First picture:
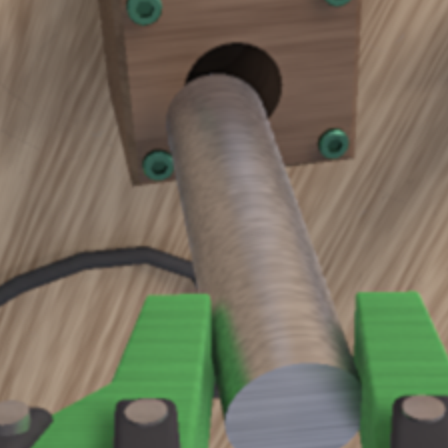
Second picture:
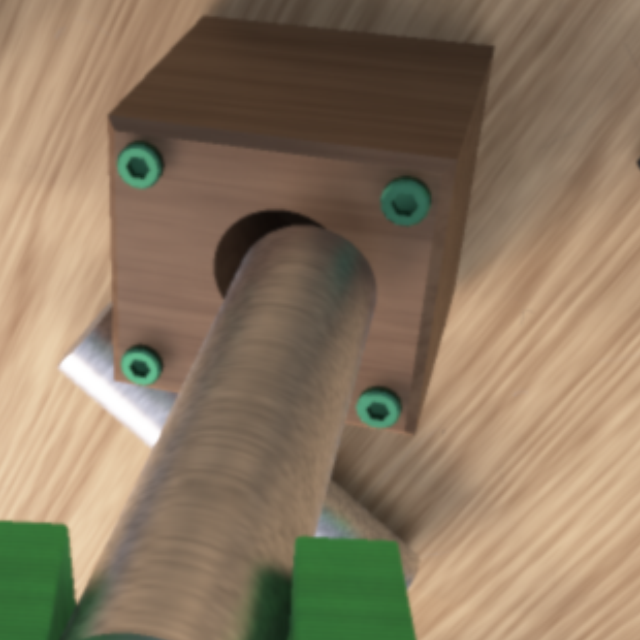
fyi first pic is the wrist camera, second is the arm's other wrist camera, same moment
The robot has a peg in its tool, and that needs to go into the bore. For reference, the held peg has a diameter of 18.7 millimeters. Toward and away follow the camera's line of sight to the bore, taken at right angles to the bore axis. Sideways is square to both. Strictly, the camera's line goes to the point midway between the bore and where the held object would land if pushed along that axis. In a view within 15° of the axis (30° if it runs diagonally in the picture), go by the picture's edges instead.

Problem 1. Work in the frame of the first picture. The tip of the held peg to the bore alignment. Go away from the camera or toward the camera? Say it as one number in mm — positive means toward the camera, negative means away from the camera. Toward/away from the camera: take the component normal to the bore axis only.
0.3
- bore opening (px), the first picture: (233,90)
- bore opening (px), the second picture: (281,274)
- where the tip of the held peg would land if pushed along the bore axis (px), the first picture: (208,103)
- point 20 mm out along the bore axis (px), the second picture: (243,346)
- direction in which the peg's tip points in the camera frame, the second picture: [0.26, -0.55, 0.80]
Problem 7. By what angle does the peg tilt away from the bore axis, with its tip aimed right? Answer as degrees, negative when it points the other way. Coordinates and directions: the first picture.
4
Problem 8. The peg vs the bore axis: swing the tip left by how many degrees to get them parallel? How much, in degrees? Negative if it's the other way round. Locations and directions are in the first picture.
4
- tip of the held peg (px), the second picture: (306,291)
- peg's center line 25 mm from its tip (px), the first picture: (234,191)
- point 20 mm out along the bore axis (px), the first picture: (255,138)
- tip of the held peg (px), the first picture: (215,120)
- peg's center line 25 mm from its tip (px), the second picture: (271,386)
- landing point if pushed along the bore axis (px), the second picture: (318,266)
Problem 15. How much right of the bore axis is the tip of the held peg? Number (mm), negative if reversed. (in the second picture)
4.1
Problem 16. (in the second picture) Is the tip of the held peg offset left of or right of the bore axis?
right
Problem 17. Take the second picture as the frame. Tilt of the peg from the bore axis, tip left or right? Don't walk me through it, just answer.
left
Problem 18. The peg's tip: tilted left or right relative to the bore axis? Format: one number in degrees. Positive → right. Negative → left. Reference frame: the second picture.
-2
